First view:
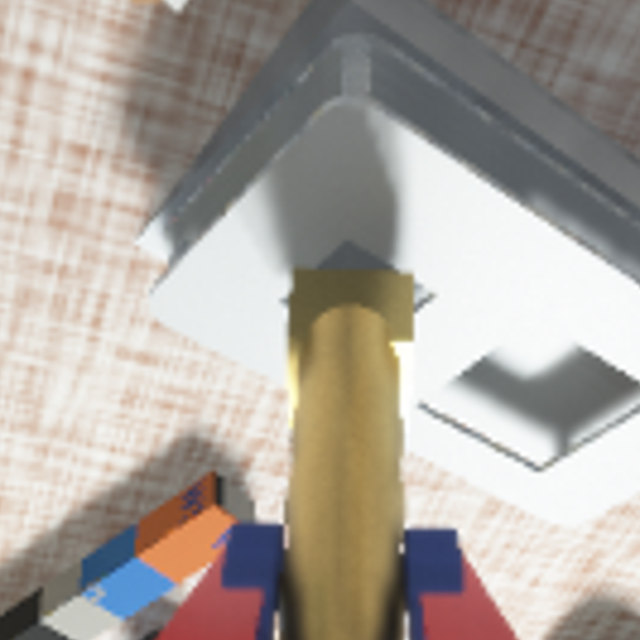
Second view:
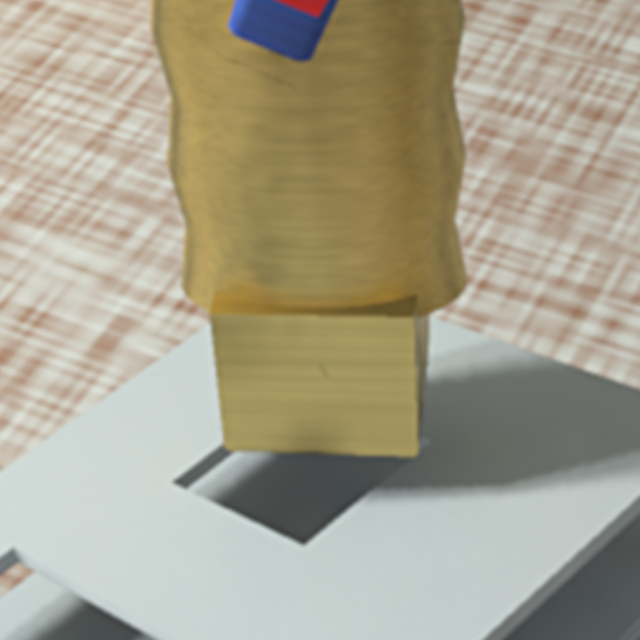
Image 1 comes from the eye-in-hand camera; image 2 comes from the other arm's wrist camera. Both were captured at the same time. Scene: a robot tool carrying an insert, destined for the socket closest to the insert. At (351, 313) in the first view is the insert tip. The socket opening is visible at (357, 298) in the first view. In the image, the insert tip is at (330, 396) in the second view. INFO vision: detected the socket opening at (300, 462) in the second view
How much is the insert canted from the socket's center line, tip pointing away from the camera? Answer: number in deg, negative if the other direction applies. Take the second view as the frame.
4
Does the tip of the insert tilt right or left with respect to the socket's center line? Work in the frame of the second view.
Left
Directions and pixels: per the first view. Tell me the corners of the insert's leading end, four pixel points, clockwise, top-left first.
(295, 267), (409, 271), (404, 355), (297, 352)
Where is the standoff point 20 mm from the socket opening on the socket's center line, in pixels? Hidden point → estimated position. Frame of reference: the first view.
(351, 374)
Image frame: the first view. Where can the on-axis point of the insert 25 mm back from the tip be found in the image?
(348, 404)
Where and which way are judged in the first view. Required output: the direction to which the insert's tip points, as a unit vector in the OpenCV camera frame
[0.01, -0.73, 0.68]
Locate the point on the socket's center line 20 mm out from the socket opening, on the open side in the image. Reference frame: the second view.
(270, 328)
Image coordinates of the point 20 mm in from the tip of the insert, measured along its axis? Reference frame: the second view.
(321, 259)
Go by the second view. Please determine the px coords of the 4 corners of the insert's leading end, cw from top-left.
(254, 341), (425, 345), (413, 456), (230, 451)
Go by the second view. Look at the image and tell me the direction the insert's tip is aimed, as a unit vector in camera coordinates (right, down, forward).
[0.08, 0.78, 0.62]
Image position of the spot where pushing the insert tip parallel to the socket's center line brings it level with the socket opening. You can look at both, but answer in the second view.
(343, 455)
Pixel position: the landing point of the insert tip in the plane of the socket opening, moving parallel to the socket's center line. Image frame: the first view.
(354, 279)
